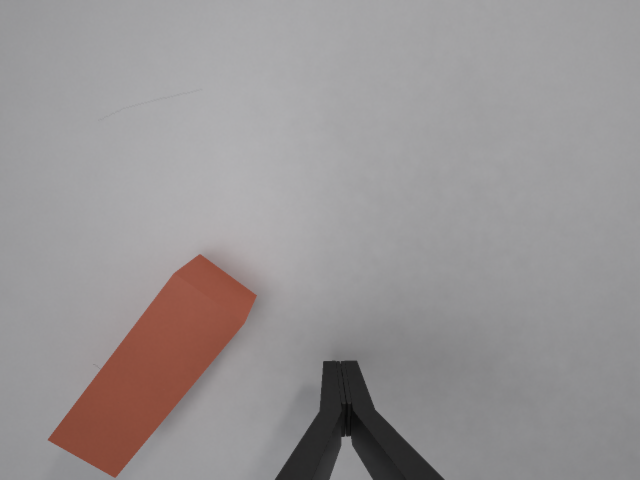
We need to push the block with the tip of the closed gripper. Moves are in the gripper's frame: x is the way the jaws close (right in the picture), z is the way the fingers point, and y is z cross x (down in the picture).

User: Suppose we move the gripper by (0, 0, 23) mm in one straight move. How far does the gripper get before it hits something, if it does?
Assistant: About 10 mm

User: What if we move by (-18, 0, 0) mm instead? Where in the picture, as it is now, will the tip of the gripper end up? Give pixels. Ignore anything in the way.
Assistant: (292, 376)

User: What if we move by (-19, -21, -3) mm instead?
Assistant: (287, 329)
